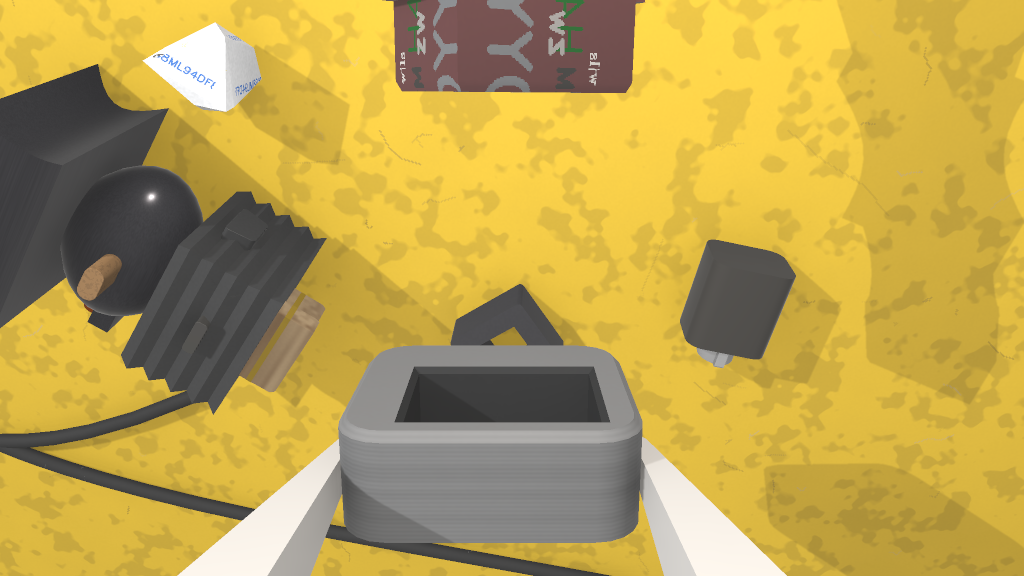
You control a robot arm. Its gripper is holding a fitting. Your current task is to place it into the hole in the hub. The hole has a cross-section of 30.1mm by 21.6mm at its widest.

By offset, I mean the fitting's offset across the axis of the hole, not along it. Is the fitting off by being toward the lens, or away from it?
Toward the lens, 1.7 mm.
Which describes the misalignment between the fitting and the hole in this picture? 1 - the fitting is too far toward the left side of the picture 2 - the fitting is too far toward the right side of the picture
2
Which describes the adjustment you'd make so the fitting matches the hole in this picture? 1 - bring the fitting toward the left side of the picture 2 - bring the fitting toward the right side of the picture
1
